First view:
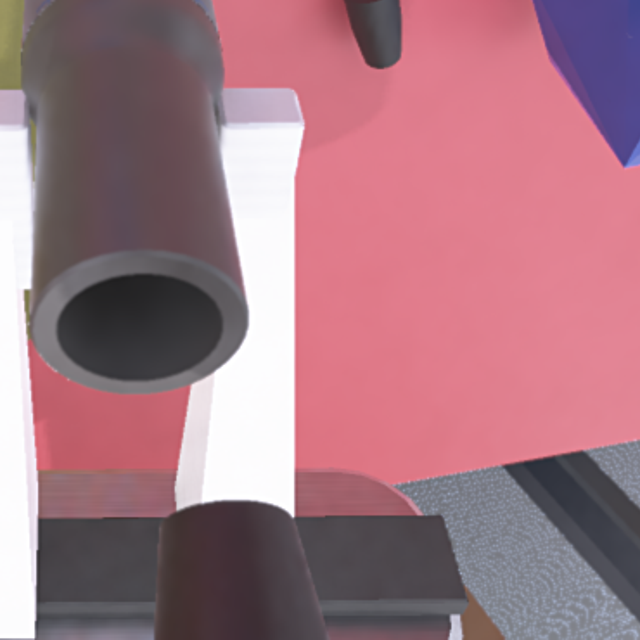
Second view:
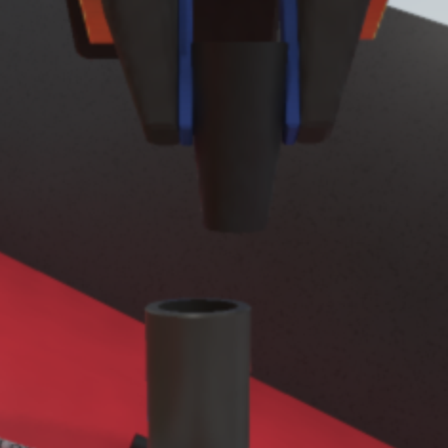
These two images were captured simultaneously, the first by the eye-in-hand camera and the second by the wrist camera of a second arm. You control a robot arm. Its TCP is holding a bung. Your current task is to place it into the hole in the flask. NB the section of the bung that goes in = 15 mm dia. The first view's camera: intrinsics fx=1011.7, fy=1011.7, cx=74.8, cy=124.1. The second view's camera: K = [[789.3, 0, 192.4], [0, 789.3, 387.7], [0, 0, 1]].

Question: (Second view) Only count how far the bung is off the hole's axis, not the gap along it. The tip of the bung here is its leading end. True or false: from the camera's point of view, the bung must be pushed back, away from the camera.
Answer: True
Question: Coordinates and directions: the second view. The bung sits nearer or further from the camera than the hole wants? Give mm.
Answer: Nearer, 7 mm.
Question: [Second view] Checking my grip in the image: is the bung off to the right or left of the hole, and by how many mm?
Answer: Right, 7 mm
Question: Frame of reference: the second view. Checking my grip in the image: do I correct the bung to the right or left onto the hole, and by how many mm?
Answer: Left, 7 mm
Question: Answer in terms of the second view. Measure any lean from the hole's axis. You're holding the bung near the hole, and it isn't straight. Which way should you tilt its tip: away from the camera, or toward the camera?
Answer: toward
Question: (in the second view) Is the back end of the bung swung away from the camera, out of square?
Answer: No
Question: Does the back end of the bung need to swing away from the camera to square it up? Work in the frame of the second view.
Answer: Yes
